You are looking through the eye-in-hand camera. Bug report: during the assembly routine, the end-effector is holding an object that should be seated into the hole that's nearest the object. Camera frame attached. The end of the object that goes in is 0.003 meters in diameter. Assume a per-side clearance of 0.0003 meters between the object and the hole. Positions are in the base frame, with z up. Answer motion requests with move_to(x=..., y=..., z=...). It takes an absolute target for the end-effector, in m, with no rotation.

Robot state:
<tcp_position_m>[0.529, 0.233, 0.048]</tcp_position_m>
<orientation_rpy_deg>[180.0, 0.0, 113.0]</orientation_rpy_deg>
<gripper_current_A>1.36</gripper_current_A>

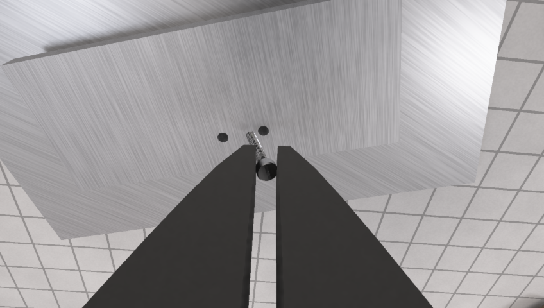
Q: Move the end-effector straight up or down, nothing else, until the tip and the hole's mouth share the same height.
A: move_to(x=0.529, y=0.233, z=0.045)

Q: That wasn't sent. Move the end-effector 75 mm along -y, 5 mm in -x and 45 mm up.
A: move_to(x=0.524, y=0.158, z=0.093)
